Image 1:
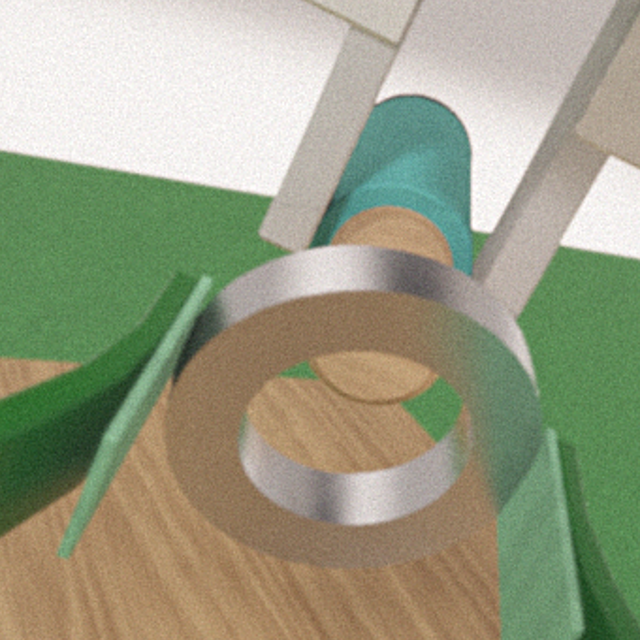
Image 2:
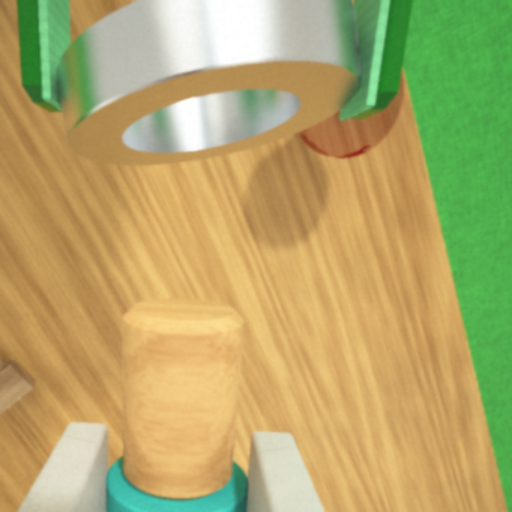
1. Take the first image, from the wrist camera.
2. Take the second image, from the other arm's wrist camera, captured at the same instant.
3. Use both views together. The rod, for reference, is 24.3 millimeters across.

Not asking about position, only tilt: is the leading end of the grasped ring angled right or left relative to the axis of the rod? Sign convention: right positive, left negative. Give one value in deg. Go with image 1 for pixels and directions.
-8
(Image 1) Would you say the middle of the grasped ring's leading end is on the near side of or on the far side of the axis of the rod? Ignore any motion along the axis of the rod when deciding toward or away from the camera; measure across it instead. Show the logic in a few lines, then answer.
Image 1: leading end at (355, 394), rod at (375, 345)
Image 2: leading end at (209, 125), rod at (183, 308)
Let g be the gap along the axis, d the offset away from image 1's camera, and s the offset to the right in image 1
s ≈ -1.4 mm
In image 1 it looks 6.9 mm out along the axis: 0.42 g + 0.91 d + 0.01 s = 6.9
In image 2 it looks 30.0 mm out along the axis: 0.98 g + 0.21 d - 0.05 s = 30.0
Solving: g = 32.1 mm, d = -7.2 mm
Final answer: Near side
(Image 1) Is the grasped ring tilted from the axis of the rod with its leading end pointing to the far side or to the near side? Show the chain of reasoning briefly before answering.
If it were straight, the grasped ring would be seen about 28° from end-on
It's seen about 40° from end-on
Its rear end leans 40 - 28 = 12° to the far side, so its leading end points to the near side
Final answer: Near side
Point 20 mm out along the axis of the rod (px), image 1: (364, 402)
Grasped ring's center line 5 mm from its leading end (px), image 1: (356, 419)
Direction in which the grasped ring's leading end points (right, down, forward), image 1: [-0.10, -0.61, 0.79]
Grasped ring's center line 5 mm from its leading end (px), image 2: (205, 93)
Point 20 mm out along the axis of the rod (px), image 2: (187, 202)
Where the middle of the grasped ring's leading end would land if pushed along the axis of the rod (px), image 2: (200, 317)
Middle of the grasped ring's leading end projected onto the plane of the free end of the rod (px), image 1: (375, 301)
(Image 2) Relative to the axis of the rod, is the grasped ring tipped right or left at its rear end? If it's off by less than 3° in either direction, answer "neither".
Left
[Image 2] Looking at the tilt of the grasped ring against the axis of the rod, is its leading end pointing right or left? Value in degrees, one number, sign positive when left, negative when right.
-11
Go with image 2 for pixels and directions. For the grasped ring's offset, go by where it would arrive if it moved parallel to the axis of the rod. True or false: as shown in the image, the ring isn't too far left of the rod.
True
